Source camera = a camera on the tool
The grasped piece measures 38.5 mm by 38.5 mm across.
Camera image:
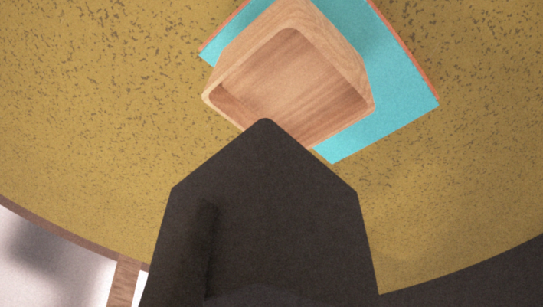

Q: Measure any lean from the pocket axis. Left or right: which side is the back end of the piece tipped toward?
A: Right

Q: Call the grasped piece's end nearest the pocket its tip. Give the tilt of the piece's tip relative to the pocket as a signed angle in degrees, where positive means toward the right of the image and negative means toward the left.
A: -5.6°

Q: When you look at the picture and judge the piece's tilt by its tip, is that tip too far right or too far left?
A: The tip is too far left.

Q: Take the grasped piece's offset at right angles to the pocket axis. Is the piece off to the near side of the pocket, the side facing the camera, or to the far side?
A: far

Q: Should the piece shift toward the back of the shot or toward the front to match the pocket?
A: Toward the front

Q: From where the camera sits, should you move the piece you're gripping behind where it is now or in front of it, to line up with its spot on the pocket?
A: In front

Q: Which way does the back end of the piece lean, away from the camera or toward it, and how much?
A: Toward the camera, 6.0 degrees.

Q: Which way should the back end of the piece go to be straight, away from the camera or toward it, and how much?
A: Away from the camera, 6.0 degrees.

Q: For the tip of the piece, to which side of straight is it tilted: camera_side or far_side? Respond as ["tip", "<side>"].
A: ["tip", "far_side"]

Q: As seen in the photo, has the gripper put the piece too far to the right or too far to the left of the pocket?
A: It has put it too far to the left.

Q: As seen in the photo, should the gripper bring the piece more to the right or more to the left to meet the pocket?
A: It should bring it more to the right.
